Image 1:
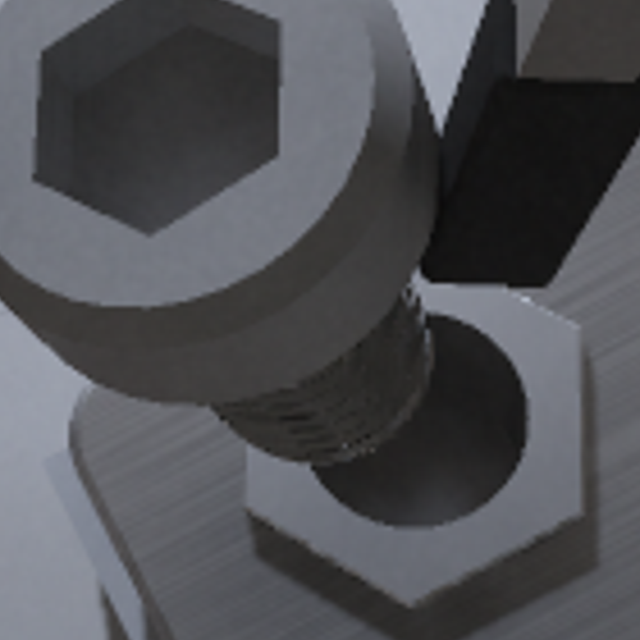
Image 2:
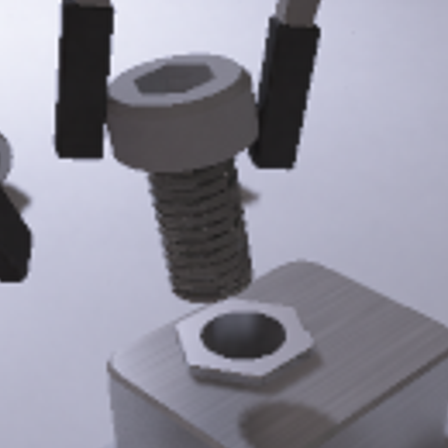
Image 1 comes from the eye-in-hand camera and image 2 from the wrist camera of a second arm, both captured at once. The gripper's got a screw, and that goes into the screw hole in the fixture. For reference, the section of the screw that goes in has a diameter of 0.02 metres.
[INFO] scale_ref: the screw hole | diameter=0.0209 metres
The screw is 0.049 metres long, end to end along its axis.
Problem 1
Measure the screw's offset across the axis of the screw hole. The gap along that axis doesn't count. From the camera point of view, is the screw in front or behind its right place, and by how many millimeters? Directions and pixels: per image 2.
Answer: In front, 0.8 mm

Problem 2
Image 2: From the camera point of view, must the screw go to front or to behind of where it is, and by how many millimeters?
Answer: To behind, 0.8 mm

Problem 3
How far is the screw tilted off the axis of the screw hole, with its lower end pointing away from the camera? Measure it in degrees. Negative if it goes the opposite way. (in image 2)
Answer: 1

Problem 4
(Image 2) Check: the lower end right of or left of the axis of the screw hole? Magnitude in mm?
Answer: left, 7.1 mm

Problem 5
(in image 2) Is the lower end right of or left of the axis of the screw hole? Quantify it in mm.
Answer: left, 7.1 mm

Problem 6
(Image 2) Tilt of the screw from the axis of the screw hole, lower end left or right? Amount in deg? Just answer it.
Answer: right, 7 degrees

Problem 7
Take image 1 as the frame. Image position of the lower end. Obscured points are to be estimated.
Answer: [321, 357]

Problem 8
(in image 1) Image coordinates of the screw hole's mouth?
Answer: [412, 417]

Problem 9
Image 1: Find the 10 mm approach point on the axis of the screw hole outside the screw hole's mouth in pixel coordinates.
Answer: [408, 385]

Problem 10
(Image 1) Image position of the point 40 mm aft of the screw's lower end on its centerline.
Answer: [194, 161]

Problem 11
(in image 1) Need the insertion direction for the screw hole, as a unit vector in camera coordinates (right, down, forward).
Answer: [0.20, 0.31, 0.93]

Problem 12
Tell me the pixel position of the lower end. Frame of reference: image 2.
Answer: [212, 281]

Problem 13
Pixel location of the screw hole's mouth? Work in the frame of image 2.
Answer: [243, 334]

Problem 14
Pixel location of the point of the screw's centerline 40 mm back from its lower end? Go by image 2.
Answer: [182, 119]

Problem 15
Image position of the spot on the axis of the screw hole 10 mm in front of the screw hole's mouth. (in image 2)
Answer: [243, 299]

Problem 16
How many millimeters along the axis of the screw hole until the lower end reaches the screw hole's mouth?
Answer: 15.6 mm

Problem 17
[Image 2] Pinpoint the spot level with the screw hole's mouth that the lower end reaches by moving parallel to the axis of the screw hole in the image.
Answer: [213, 337]

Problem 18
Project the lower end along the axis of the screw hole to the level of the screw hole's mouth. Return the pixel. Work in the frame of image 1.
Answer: [335, 409]

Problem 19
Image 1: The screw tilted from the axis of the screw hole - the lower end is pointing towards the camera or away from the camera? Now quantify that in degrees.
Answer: towards, 2 degrees

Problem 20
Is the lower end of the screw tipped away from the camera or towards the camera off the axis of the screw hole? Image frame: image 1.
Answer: towards

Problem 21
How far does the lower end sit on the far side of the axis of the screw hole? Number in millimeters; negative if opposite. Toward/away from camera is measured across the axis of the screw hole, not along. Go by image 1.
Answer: 2.2

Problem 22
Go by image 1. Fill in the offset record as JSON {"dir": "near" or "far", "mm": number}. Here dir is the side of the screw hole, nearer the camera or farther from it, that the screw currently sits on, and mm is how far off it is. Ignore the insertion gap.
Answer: {"dir": "far", "mm": 2.2}
